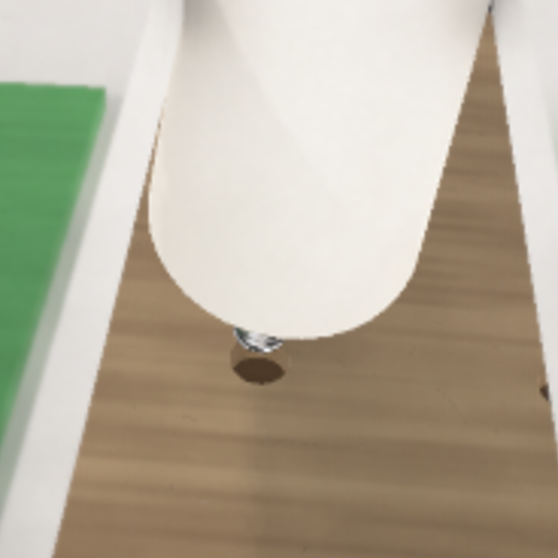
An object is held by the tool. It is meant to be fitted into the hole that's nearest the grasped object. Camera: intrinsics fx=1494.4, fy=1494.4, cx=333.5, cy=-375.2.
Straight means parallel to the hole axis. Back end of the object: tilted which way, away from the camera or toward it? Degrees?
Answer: Toward the camera, 9°

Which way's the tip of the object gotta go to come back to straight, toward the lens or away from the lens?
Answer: Toward

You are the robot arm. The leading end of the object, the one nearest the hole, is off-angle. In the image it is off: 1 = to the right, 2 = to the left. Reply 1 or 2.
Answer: 2

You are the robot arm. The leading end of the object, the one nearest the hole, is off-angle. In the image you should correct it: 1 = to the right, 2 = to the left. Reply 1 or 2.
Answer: 1

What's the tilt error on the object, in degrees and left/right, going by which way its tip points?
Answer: 5° left

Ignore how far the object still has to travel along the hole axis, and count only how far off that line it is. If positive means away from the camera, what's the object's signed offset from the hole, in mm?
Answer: -3.2 mm

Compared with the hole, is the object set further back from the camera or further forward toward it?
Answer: Further forward
